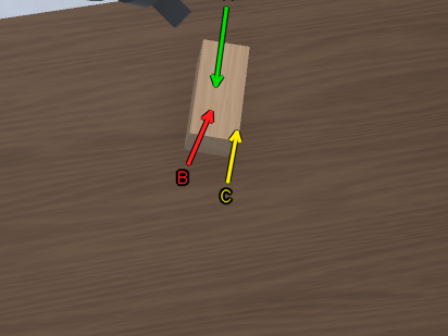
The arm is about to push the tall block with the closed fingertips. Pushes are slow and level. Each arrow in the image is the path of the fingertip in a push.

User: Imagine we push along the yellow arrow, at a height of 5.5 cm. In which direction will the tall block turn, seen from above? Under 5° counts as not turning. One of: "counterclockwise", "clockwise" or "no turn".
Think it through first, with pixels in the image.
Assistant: The push goes from (227, 181) to (237, 131).
In the image, it goes mostly up.
The center of mass is at (215, 100). Projected to the push's height, it's at (219, 91).
The push's line passes right of the center of mass.
Pushing up, right of the center of mass, turns it counterclockwise.
Answer: counterclockwise
